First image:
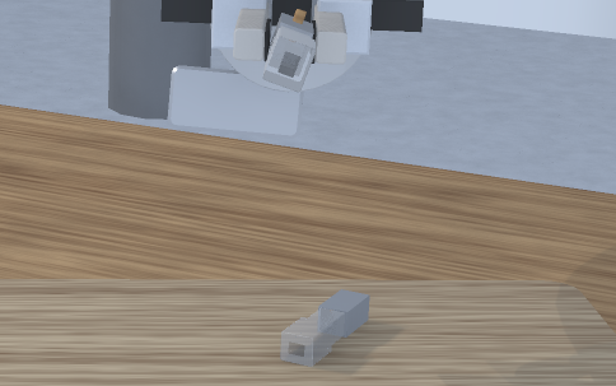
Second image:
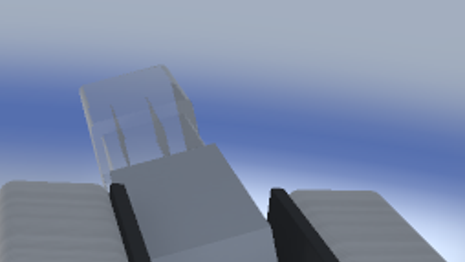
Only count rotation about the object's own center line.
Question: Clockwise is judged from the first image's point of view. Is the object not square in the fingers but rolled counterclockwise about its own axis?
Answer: No
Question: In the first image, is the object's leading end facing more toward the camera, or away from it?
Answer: Toward
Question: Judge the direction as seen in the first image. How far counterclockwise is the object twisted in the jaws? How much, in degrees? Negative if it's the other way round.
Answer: -18
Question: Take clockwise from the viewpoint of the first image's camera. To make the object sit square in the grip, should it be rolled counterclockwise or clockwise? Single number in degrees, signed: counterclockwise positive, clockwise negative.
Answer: 18
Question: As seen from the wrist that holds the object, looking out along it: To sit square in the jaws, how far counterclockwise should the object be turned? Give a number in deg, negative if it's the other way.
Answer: -18
